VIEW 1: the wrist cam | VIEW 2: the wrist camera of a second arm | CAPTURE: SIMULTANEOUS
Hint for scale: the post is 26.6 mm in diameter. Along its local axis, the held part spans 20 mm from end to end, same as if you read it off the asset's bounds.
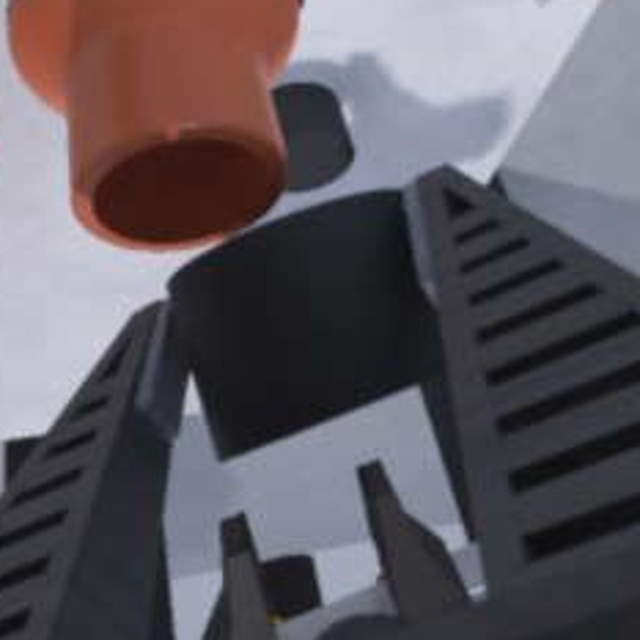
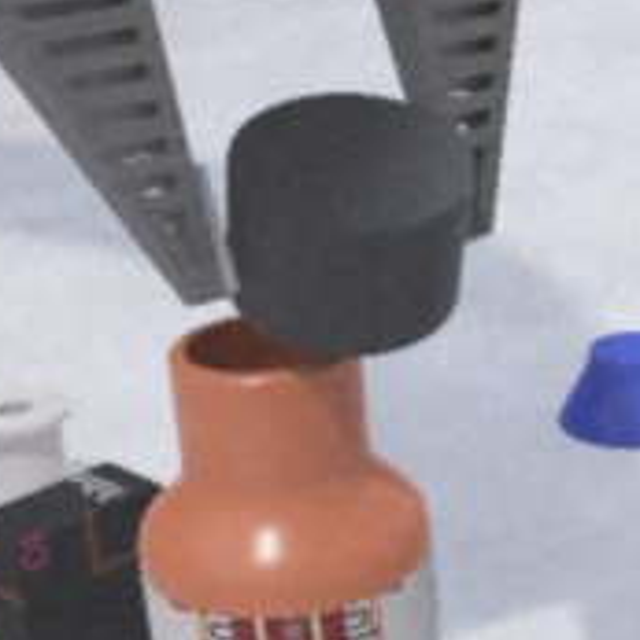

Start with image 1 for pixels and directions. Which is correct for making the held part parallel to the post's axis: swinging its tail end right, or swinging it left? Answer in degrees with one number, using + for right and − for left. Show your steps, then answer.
Leading end at [291, 240]
10 mm back along its center line: [320, 323]
If it were straight, that would be at [309, 318]
The difference has a component of 11.3 px right
At about 8.88 px/mm, that's 11.3 / 8.88 = 1.3 mm
Its tail end leans asin(1.3 / 10) = 7° that way, so its leading end points left
So: -7
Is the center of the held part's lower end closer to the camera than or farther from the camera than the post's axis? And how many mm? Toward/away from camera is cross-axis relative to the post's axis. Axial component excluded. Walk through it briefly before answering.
Image 1: leading end at [291, 240], post at [183, 195]
Image 2: leading end at [343, 283], post at [263, 342]
Let g be the gap along the axis, d the offset away from image 1's camera, and s the offset to the right in image 1
s ≈ 11.5 mm
In image 1 it looks 7.5 mm out along the axis: 0.83 g + 0.56 d - 0.04 s = 7.5
In image 2 it looks 6.6 mm out along the axis: 0.94 g - 0.35 d - 0.03 s = 6.6
Solving: g = 8.2 mm, d = 2.1 mm
So: Farther, 2.1 mm
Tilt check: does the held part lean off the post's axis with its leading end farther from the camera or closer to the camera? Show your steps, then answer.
If it were straight, the held part would be seen about 60° from end-on
It's seen about 80° from end-on
Its tail end leans 80 - 60 = 20° farther from the camera, so its leading end points closer to the camera
So: Closer
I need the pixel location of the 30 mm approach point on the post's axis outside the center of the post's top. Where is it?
[221, 447]
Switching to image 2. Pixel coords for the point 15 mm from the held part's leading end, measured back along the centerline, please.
[348, 190]
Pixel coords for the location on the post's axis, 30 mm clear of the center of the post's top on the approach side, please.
[238, 125]
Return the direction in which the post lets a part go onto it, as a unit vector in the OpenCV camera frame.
[0.10, 0.90, 0.42]
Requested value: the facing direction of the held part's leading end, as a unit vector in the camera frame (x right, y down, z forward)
[-0.03, 0.72, 0.70]
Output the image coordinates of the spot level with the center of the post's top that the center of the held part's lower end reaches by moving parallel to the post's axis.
[348, 341]
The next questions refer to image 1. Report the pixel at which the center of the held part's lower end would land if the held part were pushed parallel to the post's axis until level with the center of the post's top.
[277, 184]
